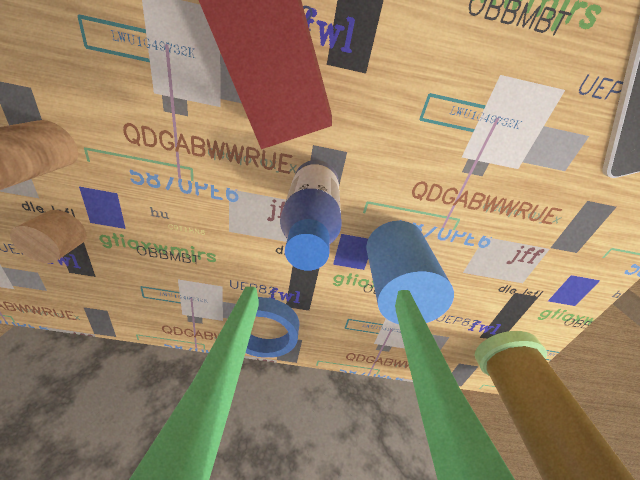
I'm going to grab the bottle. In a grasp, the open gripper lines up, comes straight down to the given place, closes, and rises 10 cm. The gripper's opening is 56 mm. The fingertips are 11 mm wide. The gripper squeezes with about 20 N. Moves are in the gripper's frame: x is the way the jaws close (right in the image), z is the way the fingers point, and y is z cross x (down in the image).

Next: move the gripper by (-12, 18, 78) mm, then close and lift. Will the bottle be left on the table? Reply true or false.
false
